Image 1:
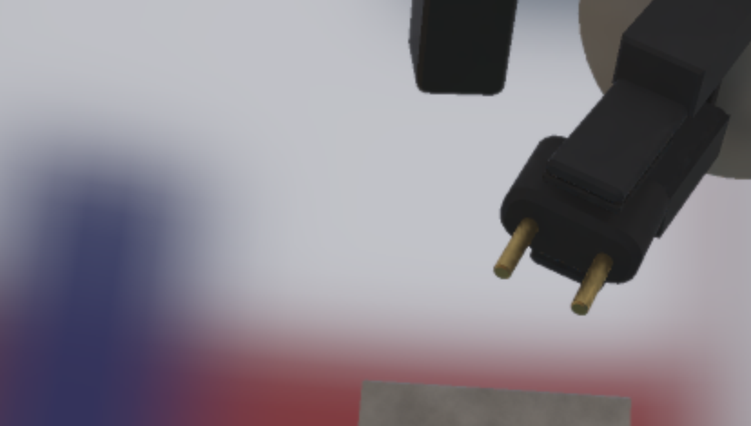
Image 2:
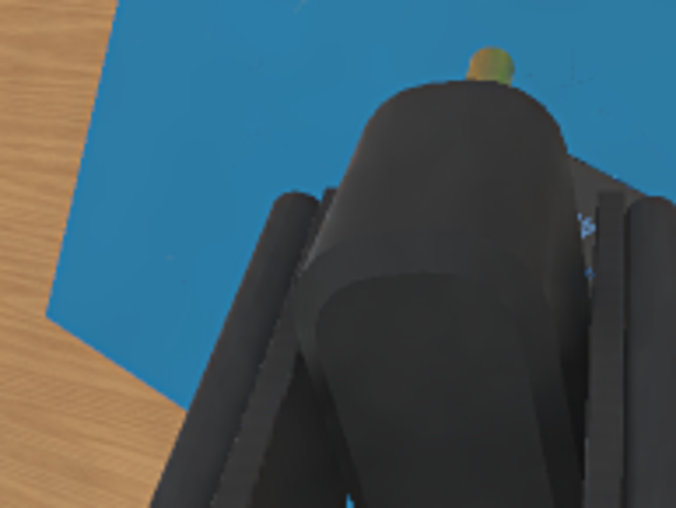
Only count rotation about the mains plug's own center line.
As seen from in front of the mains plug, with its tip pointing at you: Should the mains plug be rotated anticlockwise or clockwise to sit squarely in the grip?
anticlockwise
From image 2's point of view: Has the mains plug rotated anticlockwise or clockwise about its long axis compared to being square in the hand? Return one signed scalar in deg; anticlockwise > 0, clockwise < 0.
7.1
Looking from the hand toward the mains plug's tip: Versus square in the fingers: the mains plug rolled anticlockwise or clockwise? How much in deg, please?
anticlockwise, 7.1°
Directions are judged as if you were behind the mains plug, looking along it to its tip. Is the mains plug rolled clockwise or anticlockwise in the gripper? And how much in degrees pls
anticlockwise, 7.1°
